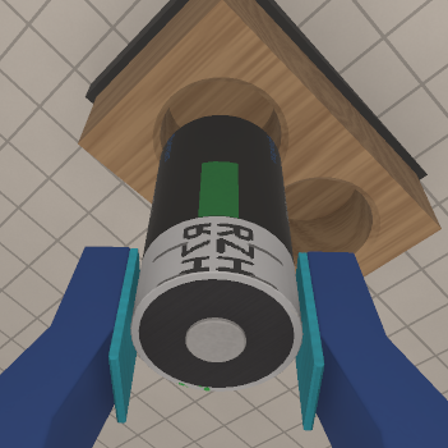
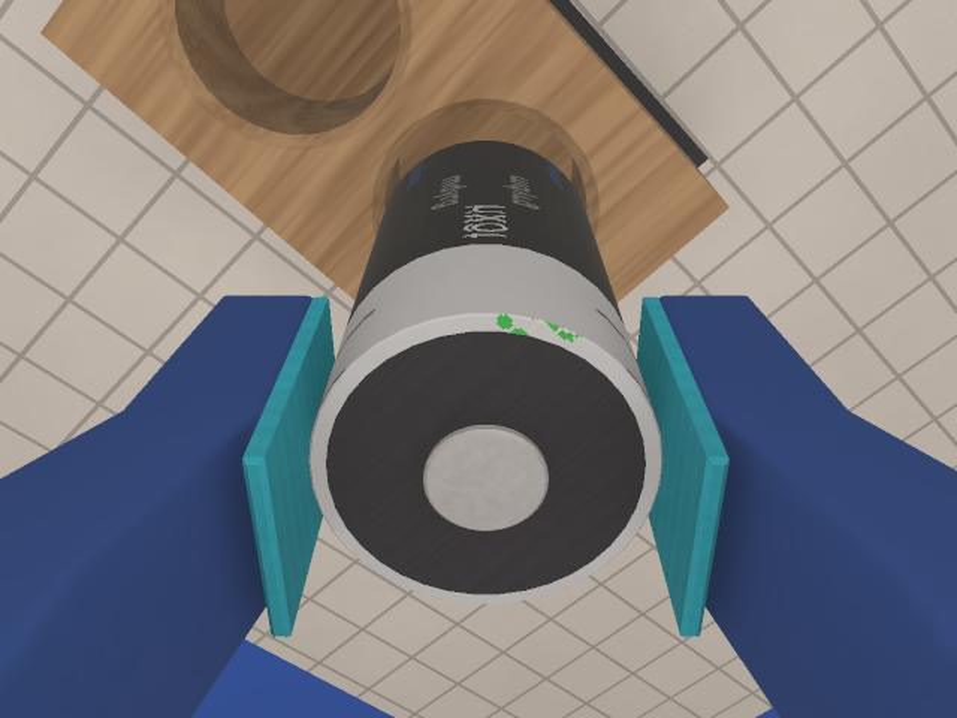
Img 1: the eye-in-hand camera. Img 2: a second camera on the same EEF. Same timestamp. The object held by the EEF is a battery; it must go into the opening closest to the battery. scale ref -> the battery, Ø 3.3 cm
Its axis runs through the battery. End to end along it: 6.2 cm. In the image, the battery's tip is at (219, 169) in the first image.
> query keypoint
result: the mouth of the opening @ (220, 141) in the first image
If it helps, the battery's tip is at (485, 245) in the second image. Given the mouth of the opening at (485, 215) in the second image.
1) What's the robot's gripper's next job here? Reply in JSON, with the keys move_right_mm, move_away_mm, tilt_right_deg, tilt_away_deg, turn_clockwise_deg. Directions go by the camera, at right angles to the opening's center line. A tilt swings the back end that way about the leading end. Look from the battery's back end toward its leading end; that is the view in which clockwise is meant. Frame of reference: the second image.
{"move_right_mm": 0.1, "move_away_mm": 0.3, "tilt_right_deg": 0, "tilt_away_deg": 0, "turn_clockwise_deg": 0}
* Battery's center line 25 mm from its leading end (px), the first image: (218, 225)
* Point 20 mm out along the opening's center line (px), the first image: (219, 178)
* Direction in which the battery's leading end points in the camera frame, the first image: [0.06, -0.60, 0.79]
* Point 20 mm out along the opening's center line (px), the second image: (485, 258)
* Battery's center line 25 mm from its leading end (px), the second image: (485, 312)
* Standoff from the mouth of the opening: 15 mm
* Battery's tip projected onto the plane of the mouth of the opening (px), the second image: (485, 214)
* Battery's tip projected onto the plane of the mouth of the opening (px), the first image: (220, 142)
